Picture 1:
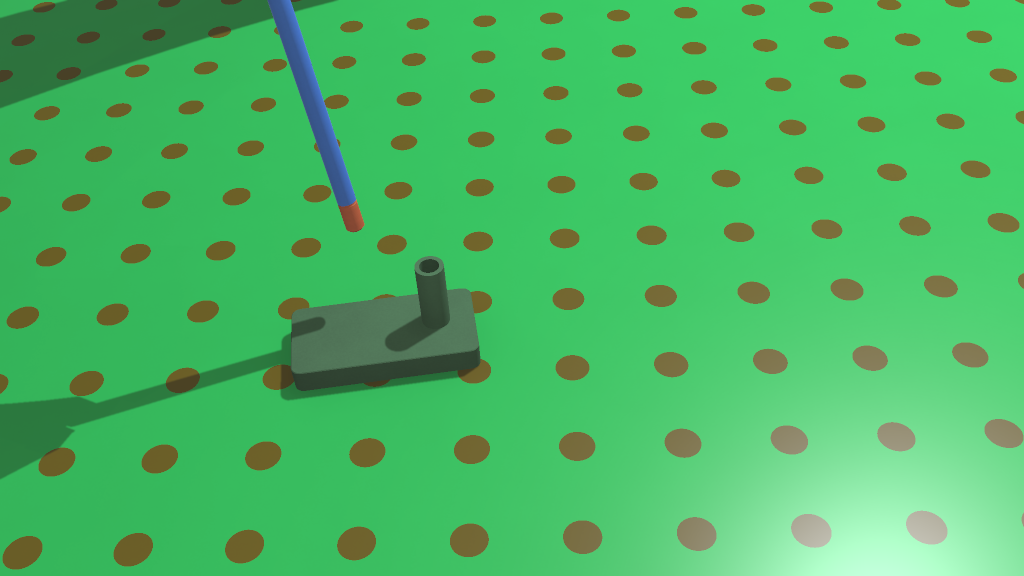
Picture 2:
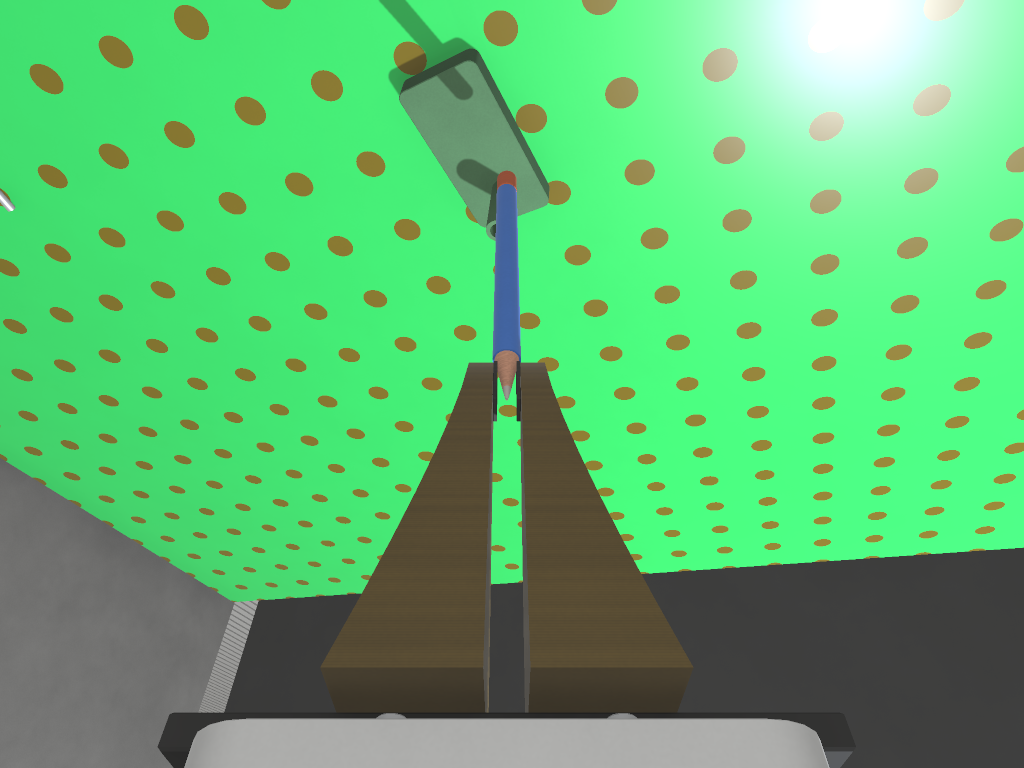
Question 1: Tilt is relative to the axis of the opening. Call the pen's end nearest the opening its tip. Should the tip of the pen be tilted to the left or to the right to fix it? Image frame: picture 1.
The tip should be tilted to the left.
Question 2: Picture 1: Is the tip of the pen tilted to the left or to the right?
The tip is tilted to the right.
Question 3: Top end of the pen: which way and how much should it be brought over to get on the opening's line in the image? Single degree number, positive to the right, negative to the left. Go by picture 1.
7°
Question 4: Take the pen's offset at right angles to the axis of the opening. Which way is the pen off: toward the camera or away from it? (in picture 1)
Away from the camera, 20 mm.
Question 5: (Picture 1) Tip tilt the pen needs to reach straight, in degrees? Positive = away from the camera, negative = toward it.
+9°
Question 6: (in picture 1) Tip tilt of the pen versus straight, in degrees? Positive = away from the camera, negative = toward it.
-9°
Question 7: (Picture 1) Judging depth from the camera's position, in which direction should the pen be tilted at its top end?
Toward the camera's position
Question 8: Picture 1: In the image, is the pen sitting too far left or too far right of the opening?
Left
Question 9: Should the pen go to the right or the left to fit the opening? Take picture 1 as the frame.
It should go to the right.
